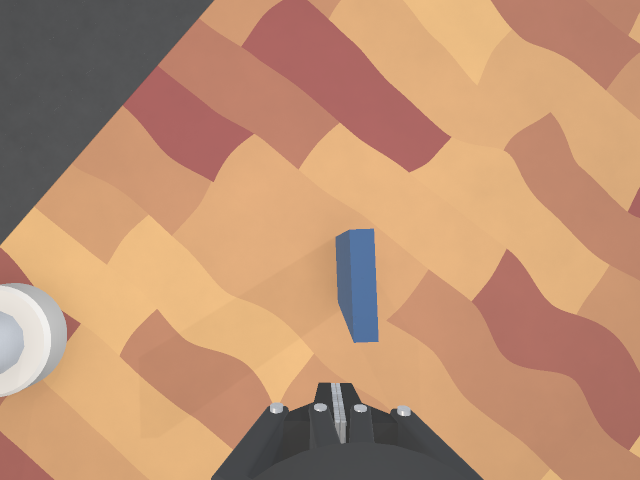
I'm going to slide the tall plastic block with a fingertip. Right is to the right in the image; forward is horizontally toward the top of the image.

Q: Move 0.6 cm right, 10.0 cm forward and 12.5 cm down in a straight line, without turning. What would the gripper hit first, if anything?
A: The tall plastic block
